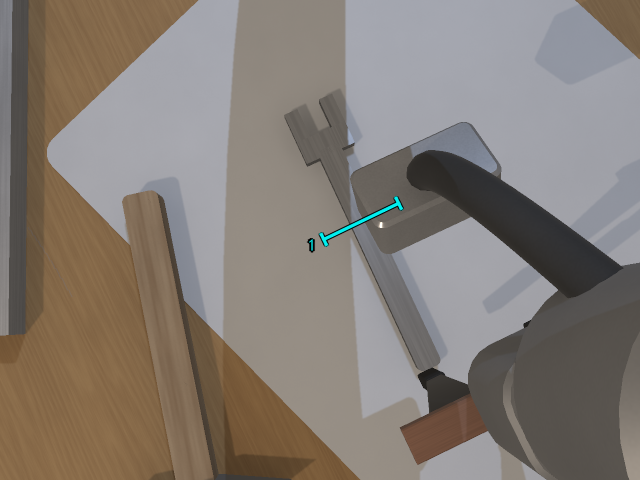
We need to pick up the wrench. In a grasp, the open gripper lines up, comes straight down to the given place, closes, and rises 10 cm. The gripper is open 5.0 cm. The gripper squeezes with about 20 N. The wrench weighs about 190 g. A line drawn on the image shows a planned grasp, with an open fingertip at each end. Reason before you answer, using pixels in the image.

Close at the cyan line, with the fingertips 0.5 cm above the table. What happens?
Open fingertips: [323, 239] and [398, 203]
Way in: clear.
The fingers overlap it by 0.4 cm from their tips.
Width at the pads: 1.4 cm
Once gripped, the pads press on it head-on.
Weight: about 190 g
Center of mass: [362, 222], 0.1 cm horizontally from the middle of where it's gripped
The pads can hold that.
Answer: It's held firmly, and lifts cleanly.
